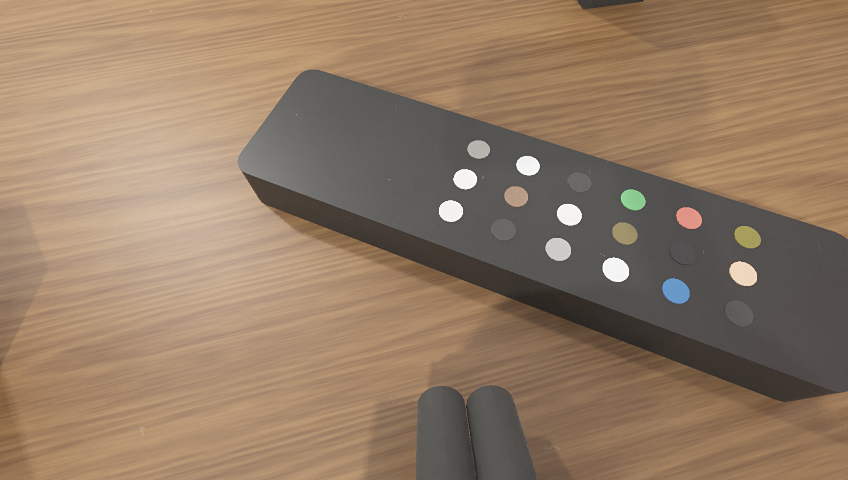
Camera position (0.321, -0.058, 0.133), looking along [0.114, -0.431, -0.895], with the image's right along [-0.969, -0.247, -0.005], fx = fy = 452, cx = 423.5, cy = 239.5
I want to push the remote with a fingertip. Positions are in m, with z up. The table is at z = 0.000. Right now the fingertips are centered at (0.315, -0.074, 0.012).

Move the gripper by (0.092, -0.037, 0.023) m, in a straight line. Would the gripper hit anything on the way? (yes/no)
no

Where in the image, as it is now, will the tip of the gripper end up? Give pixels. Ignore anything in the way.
(161, 160)

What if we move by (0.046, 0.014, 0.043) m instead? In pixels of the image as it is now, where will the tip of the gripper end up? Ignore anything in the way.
(196, 385)

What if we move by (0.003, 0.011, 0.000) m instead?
(442, 447)

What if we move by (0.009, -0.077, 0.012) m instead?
(491, 134)

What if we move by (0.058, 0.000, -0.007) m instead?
(261, 354)

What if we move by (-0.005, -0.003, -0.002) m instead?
(488, 399)
